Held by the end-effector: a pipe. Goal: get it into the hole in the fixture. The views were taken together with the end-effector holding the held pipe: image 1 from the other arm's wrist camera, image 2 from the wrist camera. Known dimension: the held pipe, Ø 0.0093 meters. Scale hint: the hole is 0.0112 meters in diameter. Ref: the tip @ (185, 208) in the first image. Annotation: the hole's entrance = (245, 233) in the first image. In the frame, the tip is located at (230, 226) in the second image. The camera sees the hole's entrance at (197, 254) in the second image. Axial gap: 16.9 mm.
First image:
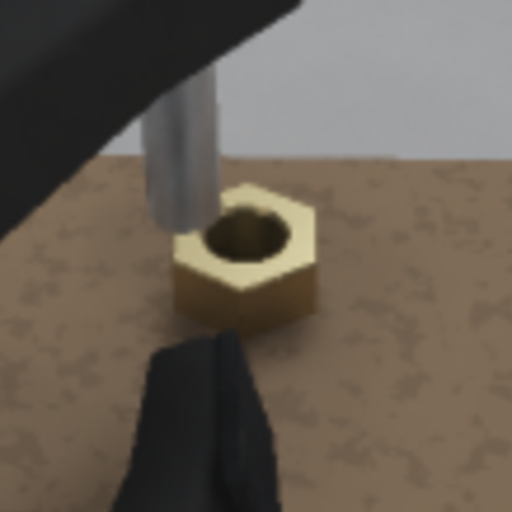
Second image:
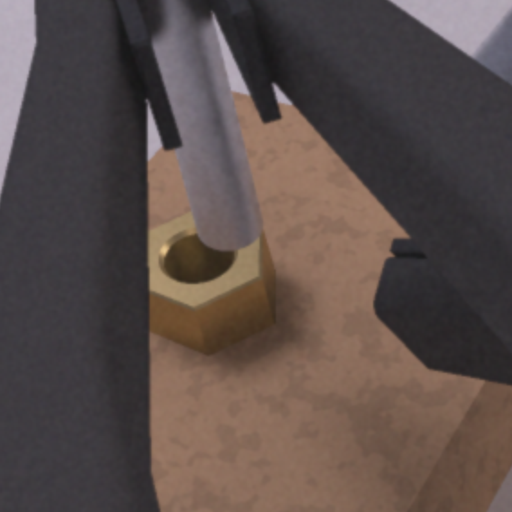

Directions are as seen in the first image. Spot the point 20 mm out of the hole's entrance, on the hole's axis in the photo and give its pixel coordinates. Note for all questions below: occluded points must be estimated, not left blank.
(244, 118)
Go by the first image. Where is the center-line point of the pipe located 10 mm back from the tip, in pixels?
(180, 147)
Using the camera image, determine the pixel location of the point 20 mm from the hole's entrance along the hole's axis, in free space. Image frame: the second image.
(166, 153)
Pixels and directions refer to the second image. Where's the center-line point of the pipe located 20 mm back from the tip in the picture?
(201, 116)
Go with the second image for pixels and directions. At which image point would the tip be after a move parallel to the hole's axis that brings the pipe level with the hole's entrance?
(256, 315)
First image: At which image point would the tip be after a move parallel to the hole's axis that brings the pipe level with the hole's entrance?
(189, 306)
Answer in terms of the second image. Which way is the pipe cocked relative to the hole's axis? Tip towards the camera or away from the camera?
Away
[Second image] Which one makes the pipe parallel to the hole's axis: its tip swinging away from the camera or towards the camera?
Towards
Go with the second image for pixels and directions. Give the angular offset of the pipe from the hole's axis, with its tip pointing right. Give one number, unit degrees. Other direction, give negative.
-1.5
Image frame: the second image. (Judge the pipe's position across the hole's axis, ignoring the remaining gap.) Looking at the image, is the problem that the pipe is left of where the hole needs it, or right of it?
It's right of it.
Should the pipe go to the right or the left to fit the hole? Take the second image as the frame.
It should go to the left.
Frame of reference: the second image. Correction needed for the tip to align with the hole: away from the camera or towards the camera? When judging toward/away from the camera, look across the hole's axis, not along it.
Away
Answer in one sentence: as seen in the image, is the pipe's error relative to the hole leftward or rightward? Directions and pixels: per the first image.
Its error is leftward.
